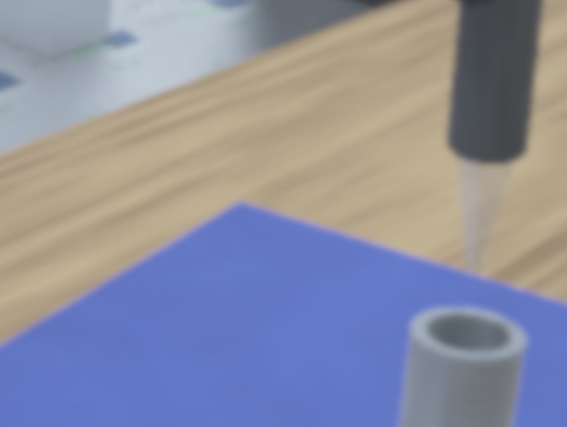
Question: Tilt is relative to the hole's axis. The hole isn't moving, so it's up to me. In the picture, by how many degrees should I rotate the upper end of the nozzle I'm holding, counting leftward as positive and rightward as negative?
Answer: -2°
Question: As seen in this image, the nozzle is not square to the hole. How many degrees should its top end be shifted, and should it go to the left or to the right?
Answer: 2 degrees, to the right
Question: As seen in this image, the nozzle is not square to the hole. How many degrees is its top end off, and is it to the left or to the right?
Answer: 2 degrees, to the left
